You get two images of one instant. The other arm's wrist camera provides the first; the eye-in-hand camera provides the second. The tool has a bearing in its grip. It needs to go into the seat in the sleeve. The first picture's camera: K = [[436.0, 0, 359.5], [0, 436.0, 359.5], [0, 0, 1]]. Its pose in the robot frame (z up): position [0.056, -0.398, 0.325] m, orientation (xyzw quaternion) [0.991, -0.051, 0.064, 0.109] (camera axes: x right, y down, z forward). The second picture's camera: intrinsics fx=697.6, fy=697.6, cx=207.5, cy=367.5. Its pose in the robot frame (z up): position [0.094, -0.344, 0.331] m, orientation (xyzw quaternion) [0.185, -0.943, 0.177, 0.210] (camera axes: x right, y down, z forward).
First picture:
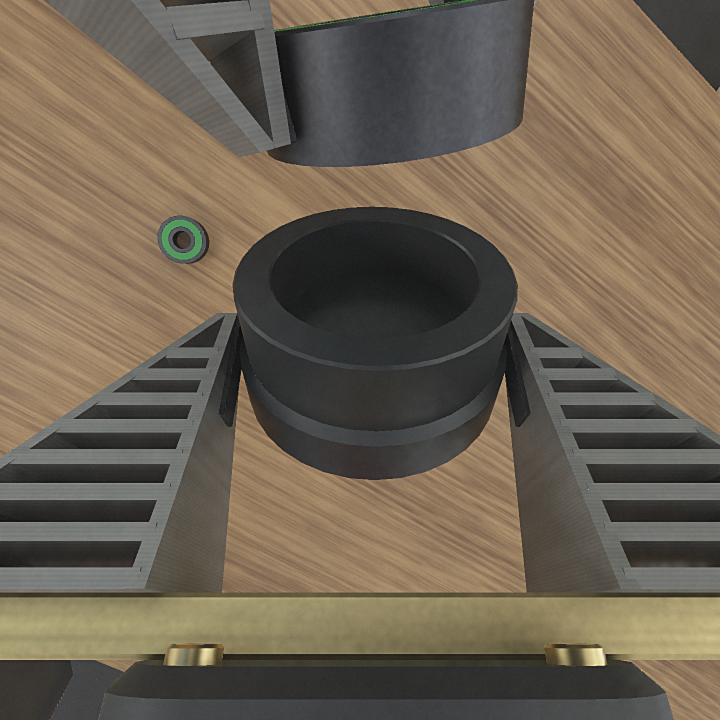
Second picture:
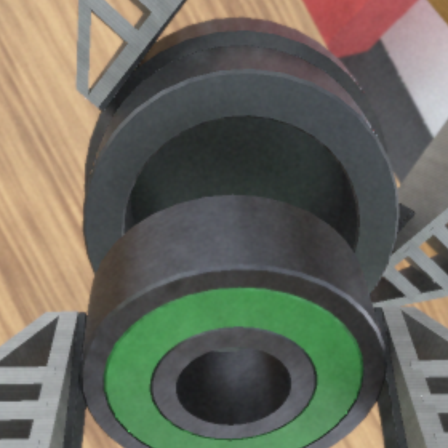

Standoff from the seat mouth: 1.89 cm
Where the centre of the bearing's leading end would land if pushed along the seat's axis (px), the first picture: (384, 261)
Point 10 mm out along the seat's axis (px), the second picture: (244, 272)
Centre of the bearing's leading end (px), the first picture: (390, 128)
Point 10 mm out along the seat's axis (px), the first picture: (376, 205)
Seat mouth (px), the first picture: (374, 268)
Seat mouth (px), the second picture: (240, 236)
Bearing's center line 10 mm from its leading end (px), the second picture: (232, 379)
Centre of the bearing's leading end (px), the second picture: (227, 314)

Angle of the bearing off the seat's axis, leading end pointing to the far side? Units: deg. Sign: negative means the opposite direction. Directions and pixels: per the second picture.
-9

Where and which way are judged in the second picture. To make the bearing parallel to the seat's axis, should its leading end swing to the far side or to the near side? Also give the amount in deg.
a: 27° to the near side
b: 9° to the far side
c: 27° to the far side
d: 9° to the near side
b
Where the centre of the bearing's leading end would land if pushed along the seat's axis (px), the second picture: (222, 238)

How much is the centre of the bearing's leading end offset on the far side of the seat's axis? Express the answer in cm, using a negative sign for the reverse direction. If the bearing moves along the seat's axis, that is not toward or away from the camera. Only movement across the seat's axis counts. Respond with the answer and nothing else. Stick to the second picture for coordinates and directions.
0.01

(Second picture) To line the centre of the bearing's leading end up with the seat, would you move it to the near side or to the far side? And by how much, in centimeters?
Near side, 0.01 cm
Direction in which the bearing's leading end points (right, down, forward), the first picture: [0.12, 0.78, 0.62]
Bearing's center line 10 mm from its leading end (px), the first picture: (382, 28)

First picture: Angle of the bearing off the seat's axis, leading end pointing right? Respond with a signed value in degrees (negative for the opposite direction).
7

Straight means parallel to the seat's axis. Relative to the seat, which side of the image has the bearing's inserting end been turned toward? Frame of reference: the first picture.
Right
